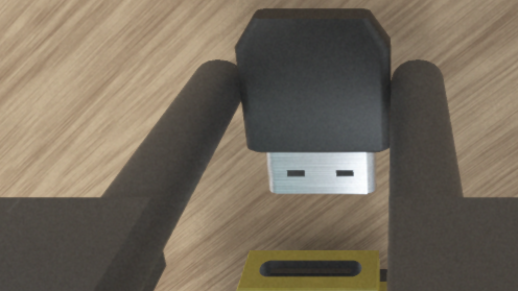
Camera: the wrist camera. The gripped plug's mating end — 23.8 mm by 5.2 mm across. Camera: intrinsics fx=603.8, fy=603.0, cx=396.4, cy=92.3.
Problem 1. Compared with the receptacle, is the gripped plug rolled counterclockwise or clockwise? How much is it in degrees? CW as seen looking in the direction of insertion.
0.0 degrees

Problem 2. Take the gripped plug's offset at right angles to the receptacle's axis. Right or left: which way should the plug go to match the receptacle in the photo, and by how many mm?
Left, 4 mm

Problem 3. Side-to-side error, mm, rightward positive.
4 mm
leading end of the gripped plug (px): (323, 187)
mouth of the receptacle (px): (310, 268)
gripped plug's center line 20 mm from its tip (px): (318, 107)
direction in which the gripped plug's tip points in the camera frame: [0.00, 0.90, 0.43]
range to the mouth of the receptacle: 15.2 cm
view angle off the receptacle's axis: 48.7 degrees
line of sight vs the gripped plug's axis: 55.8 degrees
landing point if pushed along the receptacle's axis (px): (328, 268)
